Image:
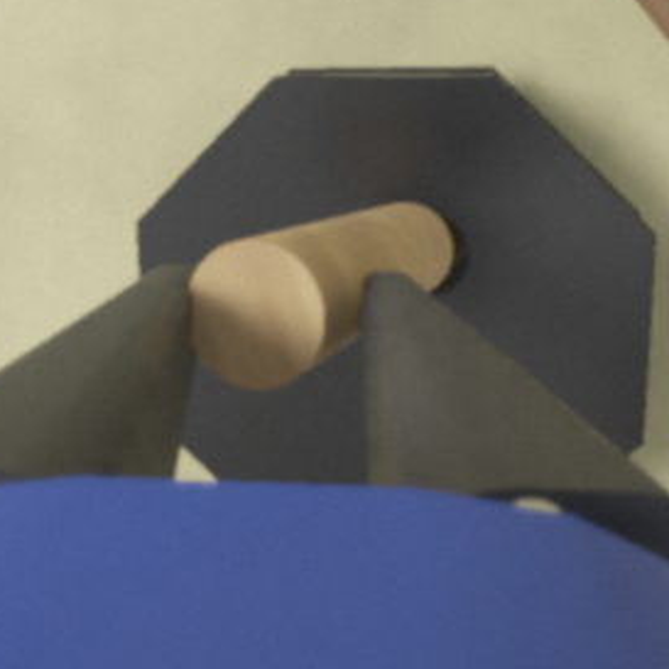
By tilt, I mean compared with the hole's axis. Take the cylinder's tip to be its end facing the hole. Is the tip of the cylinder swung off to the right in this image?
Yes.
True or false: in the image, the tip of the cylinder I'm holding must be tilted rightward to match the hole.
False
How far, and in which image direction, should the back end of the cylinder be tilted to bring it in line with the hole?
12° to the right
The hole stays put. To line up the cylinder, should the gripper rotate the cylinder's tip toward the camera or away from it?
Rotate the tip 7° toward the camera.
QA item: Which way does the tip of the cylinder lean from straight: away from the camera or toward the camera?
The tip leans 7° away from the camera.
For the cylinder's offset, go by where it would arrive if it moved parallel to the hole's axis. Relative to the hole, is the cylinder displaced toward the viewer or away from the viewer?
Toward the viewer
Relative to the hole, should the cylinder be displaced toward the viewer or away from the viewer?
Away from the viewer
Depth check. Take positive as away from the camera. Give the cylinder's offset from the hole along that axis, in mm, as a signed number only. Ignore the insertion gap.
-4.1
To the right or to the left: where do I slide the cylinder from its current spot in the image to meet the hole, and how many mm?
To the right, 3.9 mm
